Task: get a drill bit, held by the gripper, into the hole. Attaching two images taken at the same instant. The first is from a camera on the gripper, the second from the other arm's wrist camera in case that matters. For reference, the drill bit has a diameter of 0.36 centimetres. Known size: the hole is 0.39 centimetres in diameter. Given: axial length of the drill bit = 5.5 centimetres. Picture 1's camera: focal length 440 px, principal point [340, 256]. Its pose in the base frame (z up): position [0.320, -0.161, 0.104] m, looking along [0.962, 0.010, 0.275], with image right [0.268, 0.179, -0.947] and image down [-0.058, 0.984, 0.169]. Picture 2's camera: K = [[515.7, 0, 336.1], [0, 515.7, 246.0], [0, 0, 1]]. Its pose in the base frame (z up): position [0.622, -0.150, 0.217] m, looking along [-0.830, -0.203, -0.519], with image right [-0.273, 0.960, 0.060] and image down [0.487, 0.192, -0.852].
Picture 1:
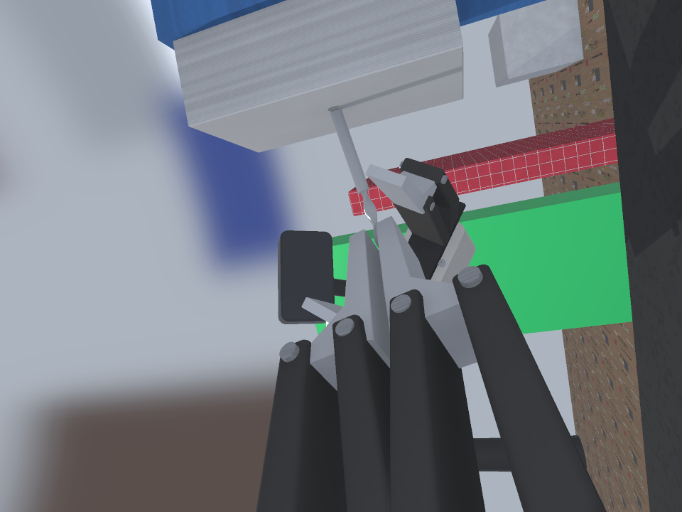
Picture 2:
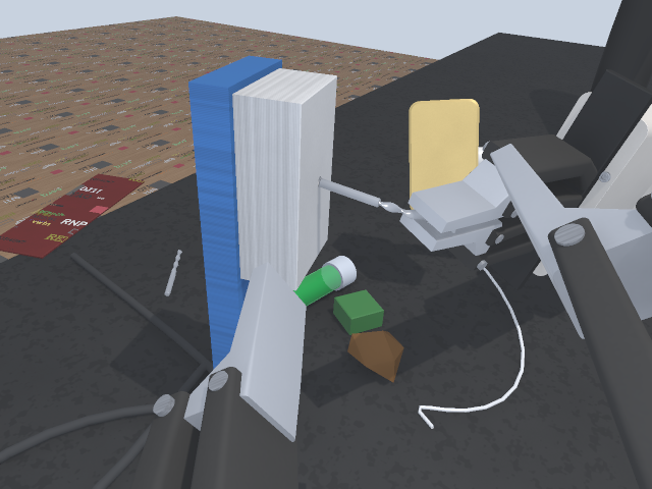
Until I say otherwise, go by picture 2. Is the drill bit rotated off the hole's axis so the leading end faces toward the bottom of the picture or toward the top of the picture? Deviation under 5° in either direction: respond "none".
up

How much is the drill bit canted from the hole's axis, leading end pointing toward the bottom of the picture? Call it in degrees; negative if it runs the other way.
-9
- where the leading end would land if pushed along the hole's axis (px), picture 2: [319, 182]

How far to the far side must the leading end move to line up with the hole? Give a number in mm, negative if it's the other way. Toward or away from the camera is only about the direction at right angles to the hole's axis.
0.7

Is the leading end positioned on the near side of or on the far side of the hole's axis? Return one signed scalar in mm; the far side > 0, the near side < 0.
-0.7
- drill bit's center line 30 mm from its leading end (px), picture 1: [369, 208]
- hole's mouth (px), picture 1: [335, 108]
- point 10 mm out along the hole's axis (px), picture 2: [344, 186]
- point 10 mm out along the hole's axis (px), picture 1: [341, 142]
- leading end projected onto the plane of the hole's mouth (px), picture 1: [335, 109]
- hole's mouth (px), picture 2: [319, 181]
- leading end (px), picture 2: [319, 182]
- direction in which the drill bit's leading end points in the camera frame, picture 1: [-0.33, -0.94, -0.02]
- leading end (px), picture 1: [335, 110]
